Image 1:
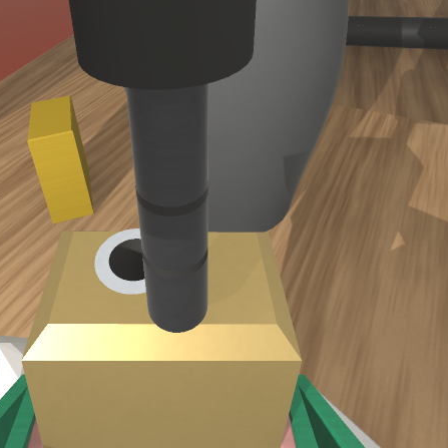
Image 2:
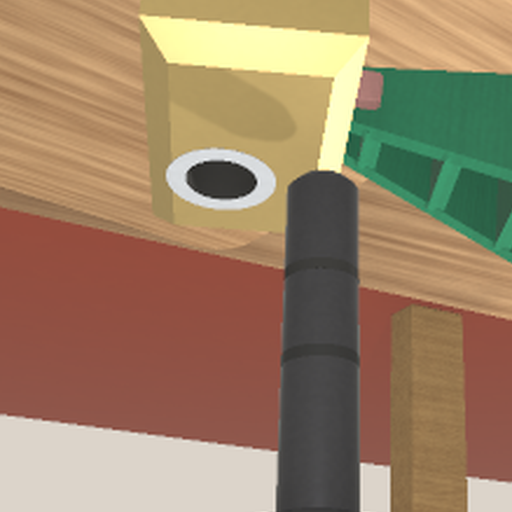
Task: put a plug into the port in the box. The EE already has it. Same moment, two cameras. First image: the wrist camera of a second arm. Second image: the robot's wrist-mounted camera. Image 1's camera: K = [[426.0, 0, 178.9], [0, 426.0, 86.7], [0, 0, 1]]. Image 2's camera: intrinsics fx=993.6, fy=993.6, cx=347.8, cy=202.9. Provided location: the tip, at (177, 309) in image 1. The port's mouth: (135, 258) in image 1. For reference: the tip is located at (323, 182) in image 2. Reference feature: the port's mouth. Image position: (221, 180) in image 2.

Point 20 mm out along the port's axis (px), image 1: (129, 126)
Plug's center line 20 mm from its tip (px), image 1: (170, 158)
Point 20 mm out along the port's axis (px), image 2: (202, 379)
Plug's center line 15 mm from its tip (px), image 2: (320, 340)
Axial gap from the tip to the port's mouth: 3 mm
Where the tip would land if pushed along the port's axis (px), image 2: (323, 155)
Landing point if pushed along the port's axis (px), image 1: (177, 326)
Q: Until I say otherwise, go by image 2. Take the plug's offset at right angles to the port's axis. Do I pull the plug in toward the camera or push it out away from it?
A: Push it out away from the camera, 5 mm.
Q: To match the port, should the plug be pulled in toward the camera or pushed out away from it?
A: Pushed out
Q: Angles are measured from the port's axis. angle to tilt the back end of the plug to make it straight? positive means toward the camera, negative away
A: +3°
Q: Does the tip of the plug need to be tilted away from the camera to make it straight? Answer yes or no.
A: yes
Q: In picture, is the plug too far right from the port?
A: Yes
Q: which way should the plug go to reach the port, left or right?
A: left
